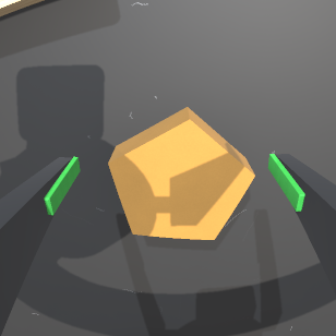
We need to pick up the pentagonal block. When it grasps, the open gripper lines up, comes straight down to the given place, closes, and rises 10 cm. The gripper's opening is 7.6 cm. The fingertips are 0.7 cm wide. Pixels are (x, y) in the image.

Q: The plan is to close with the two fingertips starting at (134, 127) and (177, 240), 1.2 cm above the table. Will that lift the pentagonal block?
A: Yes.
